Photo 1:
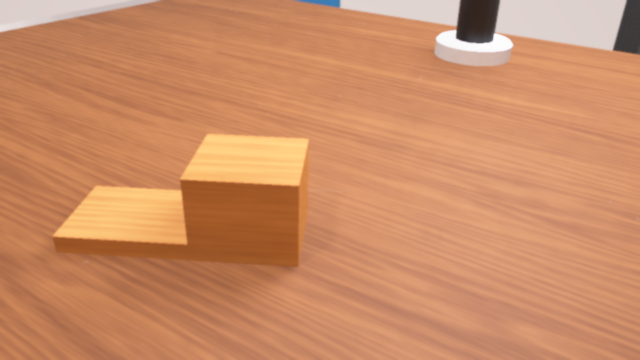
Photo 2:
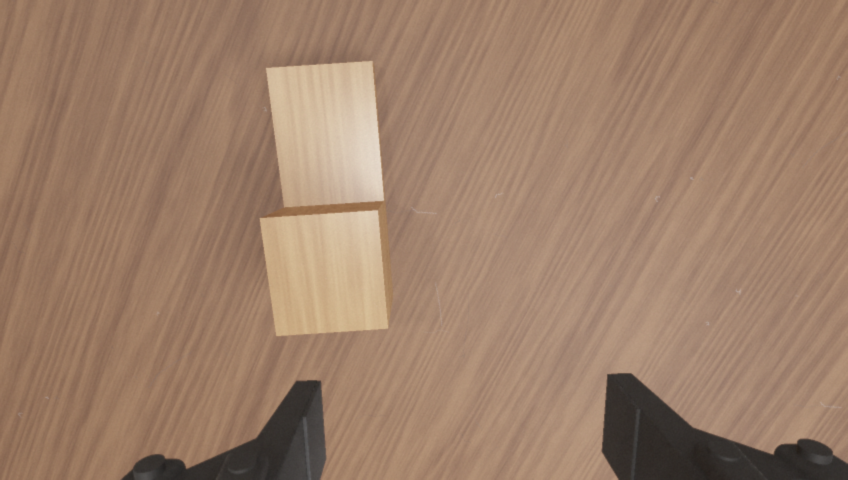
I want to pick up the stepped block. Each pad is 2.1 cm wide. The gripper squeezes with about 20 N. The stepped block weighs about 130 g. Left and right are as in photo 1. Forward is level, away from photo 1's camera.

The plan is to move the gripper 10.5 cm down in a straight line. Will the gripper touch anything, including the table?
No.
